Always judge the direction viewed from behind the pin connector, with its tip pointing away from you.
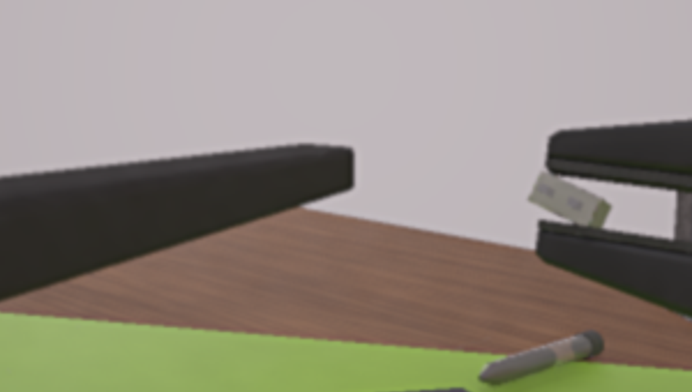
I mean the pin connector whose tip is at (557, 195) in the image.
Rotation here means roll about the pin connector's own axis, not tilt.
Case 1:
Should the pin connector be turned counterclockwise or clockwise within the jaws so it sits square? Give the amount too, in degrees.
18° clockwise
